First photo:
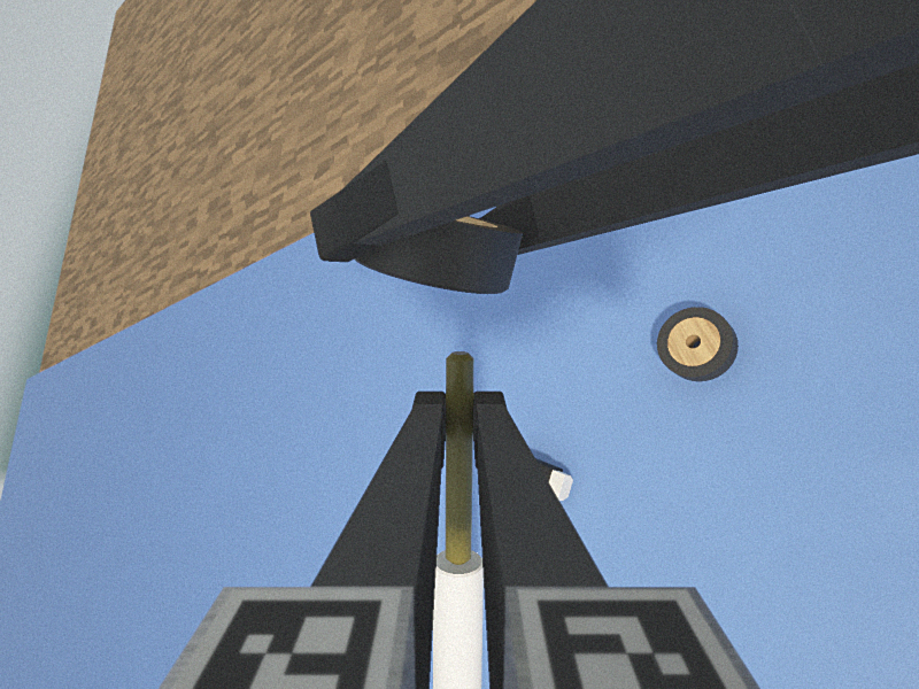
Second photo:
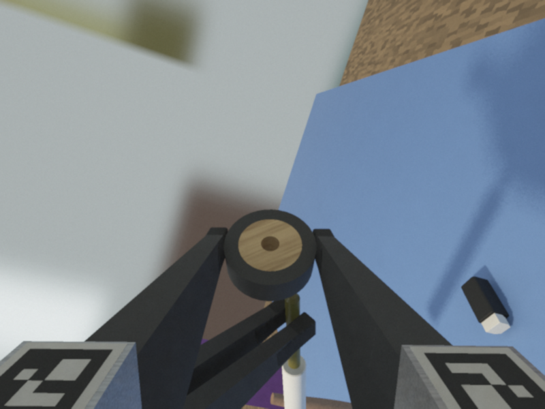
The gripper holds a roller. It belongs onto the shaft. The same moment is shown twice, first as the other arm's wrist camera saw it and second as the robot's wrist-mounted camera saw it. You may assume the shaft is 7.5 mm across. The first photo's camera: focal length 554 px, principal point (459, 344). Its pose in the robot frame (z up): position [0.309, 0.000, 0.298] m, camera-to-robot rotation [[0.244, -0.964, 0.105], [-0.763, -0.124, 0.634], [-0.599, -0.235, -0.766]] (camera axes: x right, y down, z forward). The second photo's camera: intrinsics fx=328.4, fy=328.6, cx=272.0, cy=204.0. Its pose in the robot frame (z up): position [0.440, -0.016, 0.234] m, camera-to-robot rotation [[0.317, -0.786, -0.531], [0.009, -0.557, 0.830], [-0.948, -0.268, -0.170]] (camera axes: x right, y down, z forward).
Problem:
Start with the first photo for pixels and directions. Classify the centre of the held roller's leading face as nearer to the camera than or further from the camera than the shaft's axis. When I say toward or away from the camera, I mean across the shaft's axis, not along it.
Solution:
Nearer

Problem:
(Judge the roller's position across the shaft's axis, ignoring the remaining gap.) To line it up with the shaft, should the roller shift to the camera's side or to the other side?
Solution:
the other side

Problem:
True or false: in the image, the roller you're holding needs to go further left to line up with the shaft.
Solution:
False

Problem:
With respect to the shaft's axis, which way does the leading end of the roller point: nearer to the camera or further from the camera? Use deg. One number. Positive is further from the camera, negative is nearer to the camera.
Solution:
+6

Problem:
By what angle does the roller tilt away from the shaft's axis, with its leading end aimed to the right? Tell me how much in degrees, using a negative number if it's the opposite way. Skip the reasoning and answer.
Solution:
-12

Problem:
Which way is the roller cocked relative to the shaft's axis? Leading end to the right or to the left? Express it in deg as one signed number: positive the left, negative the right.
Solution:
+12
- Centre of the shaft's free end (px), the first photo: (460, 352)
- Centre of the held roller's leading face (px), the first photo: (429, 271)
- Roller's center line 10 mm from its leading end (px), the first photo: (438, 231)
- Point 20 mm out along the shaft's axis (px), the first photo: (460, 276)
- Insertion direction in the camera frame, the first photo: [-0.01, 0.98, 0.18]
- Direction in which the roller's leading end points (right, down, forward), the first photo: [-0.22, 0.94, 0.27]
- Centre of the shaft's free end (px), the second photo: (292, 295)
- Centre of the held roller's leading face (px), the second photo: (269, 262)
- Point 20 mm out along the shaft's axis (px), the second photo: (291, 266)
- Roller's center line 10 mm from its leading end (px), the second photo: (270, 249)
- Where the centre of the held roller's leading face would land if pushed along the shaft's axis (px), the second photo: (272, 293)
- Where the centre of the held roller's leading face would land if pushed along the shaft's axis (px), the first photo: (430, 357)
